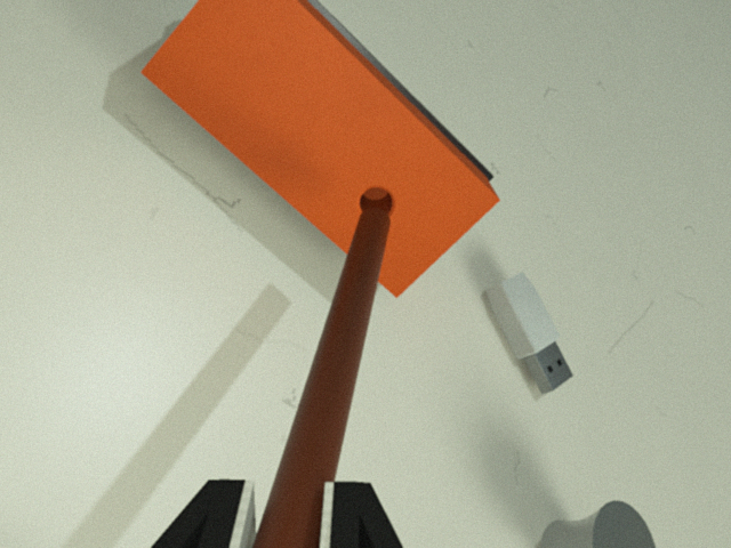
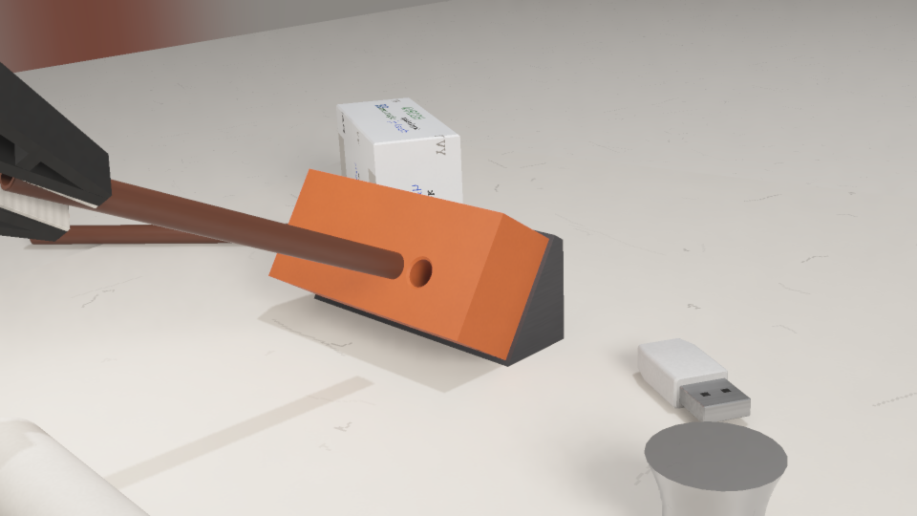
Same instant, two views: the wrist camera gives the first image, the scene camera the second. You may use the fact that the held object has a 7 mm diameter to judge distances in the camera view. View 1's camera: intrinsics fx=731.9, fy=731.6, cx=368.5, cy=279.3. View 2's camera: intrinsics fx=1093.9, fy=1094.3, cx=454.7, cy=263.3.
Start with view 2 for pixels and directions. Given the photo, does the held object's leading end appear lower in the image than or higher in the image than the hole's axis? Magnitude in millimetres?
1.0 mm lower
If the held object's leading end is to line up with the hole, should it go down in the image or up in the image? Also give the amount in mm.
1.0 mm up
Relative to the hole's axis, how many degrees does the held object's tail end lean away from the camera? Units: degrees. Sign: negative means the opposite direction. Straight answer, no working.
1.0
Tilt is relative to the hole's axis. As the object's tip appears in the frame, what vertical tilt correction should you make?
Tip tilted down
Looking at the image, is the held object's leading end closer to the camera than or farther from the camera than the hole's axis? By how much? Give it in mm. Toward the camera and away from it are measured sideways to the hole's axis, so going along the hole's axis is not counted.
0.6 mm closer
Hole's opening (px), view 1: [375, 204]
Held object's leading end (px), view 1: [374, 222]
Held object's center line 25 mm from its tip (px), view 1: [361, 271]
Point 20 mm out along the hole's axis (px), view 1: [377, 232]
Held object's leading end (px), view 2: [394, 265]
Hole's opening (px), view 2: [419, 272]
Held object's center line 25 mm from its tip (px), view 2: [319, 247]
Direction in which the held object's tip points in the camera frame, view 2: [0.67, 0.17, 0.73]
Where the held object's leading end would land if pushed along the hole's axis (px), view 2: [419, 276]
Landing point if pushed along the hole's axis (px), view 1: [374, 208]
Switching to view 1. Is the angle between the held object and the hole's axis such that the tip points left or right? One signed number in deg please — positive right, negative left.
6.6
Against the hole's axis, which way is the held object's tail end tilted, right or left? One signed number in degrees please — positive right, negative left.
-6.6
